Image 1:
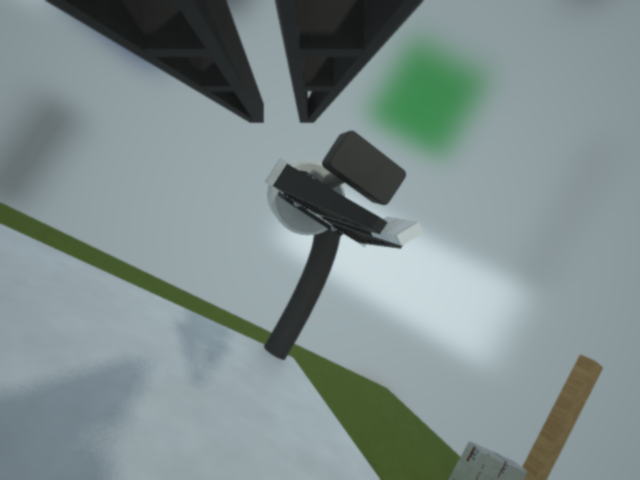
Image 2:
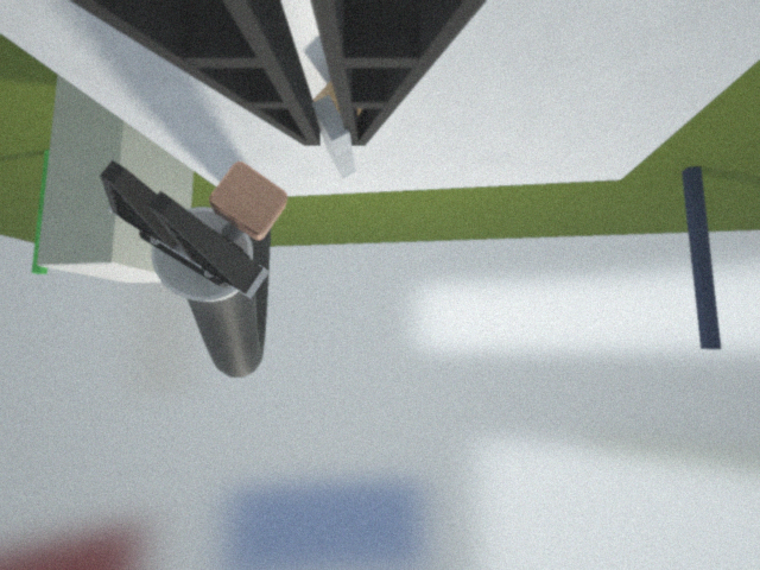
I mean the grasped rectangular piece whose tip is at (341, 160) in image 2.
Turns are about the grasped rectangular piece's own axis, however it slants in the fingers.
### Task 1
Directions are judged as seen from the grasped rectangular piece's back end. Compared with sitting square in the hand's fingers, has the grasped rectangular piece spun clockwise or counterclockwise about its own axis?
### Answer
counterclockwise

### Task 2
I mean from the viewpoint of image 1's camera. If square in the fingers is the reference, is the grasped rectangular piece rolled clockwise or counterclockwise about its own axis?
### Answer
clockwise

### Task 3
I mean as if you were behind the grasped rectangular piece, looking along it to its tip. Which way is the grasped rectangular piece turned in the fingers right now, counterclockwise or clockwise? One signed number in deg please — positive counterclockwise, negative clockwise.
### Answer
28
